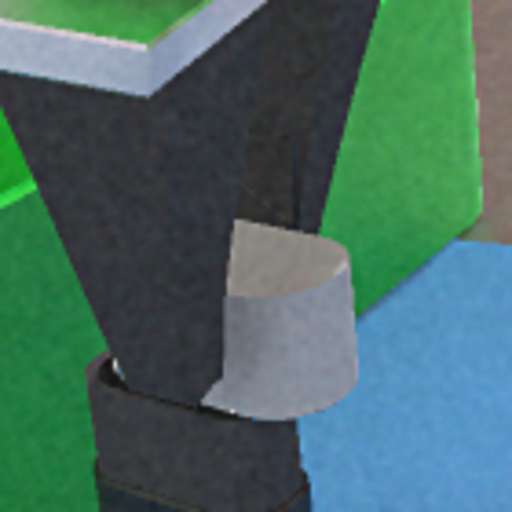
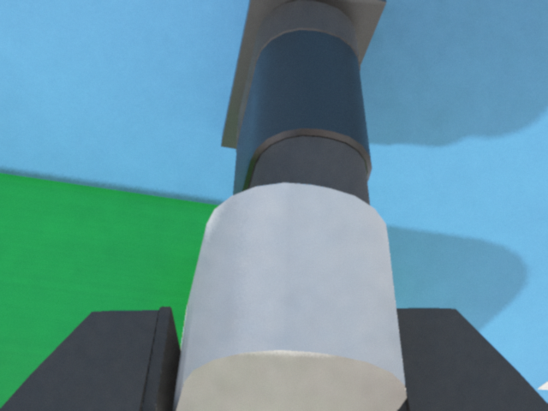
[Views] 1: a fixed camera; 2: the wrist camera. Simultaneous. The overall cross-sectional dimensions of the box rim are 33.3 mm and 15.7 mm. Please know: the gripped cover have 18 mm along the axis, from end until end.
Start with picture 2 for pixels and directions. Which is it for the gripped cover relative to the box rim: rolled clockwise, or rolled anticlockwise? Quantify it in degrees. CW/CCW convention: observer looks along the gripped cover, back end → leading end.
clockwise, 1 degree

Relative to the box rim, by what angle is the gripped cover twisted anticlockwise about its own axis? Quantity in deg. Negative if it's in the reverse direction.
-1

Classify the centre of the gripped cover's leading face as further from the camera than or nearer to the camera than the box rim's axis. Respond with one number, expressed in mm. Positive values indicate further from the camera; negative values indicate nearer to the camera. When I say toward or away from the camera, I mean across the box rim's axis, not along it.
-6.4

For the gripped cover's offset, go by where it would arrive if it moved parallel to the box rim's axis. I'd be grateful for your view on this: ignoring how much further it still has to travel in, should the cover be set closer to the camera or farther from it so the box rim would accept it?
farther

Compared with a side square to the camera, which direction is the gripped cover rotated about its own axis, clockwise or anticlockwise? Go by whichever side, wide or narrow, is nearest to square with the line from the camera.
clockwise

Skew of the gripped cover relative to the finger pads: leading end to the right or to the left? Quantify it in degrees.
right, 2 degrees

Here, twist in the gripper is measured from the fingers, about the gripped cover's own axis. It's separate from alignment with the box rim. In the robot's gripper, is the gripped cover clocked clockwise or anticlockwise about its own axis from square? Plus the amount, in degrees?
clockwise, 14 degrees

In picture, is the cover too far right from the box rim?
No

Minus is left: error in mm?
-2.4 mm
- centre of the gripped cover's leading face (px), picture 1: (233,369)
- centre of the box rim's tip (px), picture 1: (187,377)
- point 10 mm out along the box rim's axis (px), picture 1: (179,315)
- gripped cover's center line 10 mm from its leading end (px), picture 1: (227,305)
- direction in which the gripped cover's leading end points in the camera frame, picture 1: [0.07, 0.95, 0.29]
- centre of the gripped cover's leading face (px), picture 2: (276,281)
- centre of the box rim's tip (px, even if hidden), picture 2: (294,301)
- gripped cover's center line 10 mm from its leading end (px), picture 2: (273,355)
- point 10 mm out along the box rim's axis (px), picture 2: (295,371)
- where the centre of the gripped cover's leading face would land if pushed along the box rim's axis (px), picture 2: (276,275)
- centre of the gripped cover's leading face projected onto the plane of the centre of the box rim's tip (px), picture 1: (234,374)

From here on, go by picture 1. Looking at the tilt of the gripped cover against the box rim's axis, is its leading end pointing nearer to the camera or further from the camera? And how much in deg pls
nearer, 1 degree
